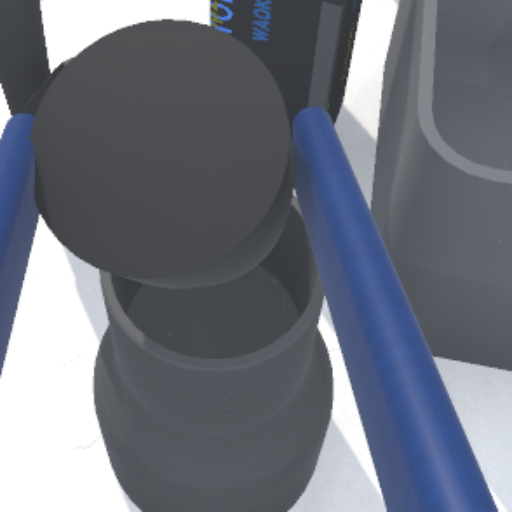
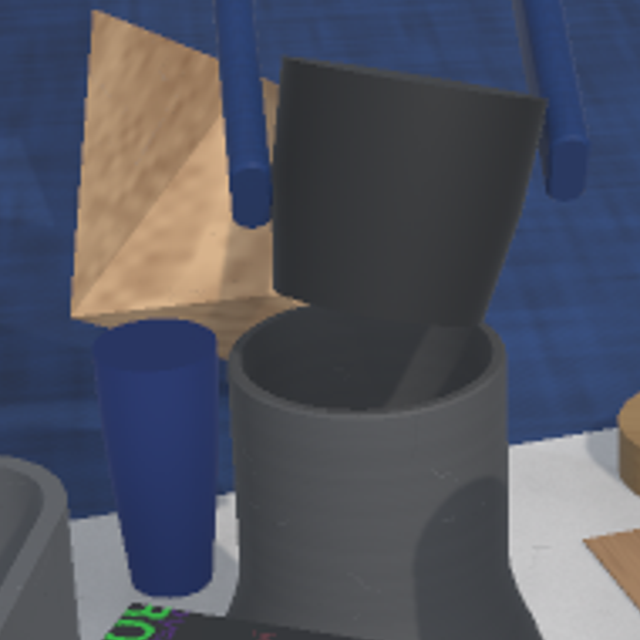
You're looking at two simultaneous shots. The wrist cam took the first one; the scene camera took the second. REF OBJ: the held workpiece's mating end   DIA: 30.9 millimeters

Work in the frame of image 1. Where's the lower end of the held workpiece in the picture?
[202, 197]
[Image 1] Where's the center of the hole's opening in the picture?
[212, 258]
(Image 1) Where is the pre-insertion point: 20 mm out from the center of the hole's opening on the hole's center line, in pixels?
[213, 189]
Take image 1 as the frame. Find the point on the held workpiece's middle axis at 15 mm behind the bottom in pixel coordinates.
[179, 171]
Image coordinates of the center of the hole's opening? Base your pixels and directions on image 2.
[366, 352]
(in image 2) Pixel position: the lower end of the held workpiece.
[377, 305]
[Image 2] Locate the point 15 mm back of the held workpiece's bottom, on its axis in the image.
[397, 184]
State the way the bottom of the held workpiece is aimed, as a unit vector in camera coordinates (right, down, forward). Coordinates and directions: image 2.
[-0.16, 0.98, 0.12]
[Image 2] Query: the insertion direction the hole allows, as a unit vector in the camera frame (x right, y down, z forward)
[0.04, 0.91, 0.41]
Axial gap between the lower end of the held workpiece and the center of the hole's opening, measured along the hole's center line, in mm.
9.0 mm
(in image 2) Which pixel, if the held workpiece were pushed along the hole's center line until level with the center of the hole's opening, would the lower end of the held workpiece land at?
[380, 371]
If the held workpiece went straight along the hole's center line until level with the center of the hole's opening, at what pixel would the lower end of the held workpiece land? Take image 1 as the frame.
[203, 227]
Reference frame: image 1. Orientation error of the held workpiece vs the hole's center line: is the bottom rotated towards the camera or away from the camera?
away
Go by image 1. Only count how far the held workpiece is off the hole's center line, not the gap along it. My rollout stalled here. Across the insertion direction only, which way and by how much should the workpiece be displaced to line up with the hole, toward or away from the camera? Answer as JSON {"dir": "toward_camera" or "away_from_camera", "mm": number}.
{"dir": "toward_camera", "mm": 5.4}
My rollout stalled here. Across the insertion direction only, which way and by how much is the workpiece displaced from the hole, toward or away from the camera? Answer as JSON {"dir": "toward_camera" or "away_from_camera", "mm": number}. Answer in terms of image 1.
{"dir": "away_from_camera", "mm": 5.4}
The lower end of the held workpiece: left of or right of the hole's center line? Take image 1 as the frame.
left
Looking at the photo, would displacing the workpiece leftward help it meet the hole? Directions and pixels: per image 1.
No
